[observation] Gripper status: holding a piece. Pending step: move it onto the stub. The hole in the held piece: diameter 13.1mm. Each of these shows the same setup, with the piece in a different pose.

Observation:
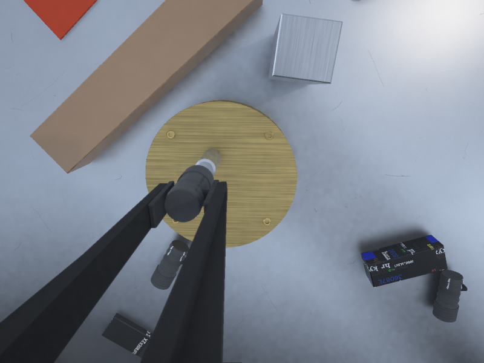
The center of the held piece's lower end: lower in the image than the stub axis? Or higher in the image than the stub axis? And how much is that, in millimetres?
0.0 mm
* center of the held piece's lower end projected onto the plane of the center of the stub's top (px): (204, 169)

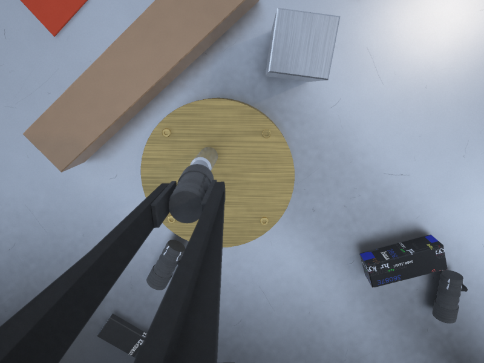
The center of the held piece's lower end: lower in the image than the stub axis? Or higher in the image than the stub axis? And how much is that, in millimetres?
1.1 mm lower
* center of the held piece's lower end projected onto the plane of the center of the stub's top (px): (203, 170)

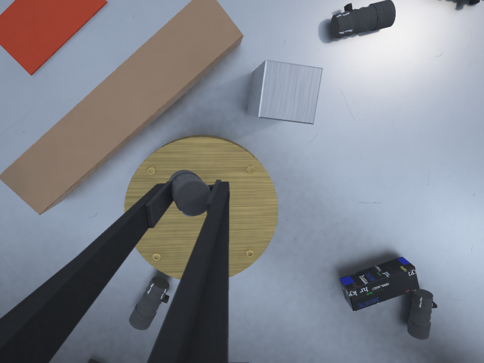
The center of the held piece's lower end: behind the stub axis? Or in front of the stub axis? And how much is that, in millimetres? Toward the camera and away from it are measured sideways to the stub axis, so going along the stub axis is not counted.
16.0 mm in front
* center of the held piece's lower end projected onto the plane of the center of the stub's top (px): (187, 178)
